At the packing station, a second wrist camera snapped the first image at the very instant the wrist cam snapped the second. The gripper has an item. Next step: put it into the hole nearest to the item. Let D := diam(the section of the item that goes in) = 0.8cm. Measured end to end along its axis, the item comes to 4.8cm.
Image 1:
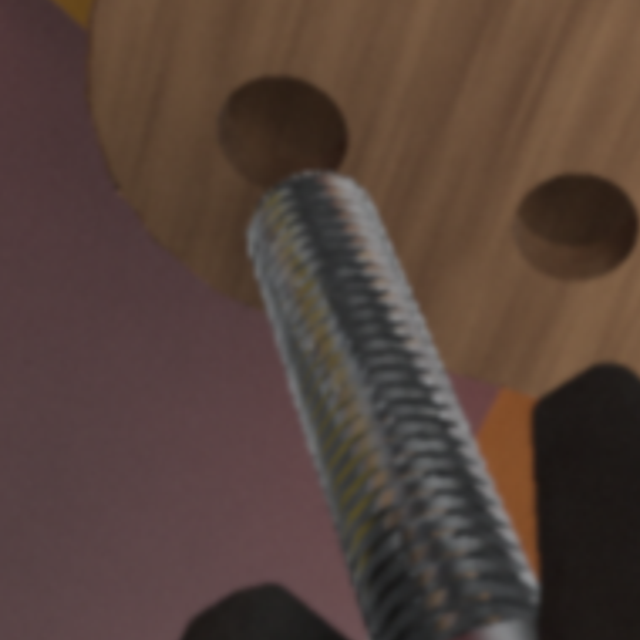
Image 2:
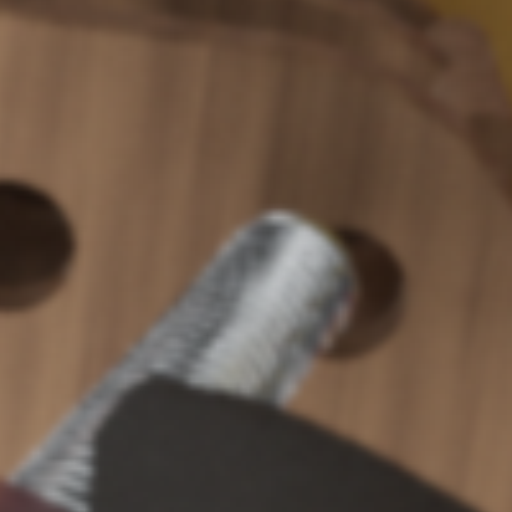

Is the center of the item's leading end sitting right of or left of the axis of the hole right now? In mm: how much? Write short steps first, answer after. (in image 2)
Tip at (291, 277), hole at (337, 294)
Gap along the axis ≈ 5.2 mm
Pushed straight in, it lands at (291, 247)
Its miss has a component of 44.9 px left
Scale that way ≈ 17.13 px/mm
Offset = 44.9 / 17.13 = 2.6 mm
Answer: left, 2.6 mm
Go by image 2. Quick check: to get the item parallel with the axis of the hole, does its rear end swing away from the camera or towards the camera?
towards
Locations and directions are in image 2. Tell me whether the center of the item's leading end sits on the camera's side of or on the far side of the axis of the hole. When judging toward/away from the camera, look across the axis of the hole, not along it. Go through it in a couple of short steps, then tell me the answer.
Image 2: tip at (291, 277), hole at (337, 294)
Image 1: tip at (310, 224), hole at (282, 135)
Let g be the gap along the axis, d the offset away from image 2's camera, and s the offset to the right in image 2
s ≈ -2.6 mm
In image 2 it looks -1.0 mm out along the axis: 0.34 g + 0.94 d + 0.03 s = -1.0
In image 1 it looks 4.7 mm out along the axis: 0.49 g - 0.87 d + 0.12 s = 4.7
Solving: g = 5.2 mm, d = -2.9 mm
Answer: camera's side
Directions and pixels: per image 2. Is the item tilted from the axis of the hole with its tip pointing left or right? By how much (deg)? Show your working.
Tip at (291, 277)
10 mm back along its center line: (235, 346)
If it were straight, that would be at (291, 342)
The difference has a component of 56.7 px left
At about 19.18 px/mm, that's 56.7 / 19.18 = 3.0 mm
Its rear end leans asin(3.0 / 10) = 17° that way, so its tip points right
Answer: right, 17 deg
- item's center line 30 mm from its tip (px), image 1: (433, 560)
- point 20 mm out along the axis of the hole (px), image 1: (232, 316)
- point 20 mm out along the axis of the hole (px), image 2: (345, 431)
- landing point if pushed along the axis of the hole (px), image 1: (319, 182)
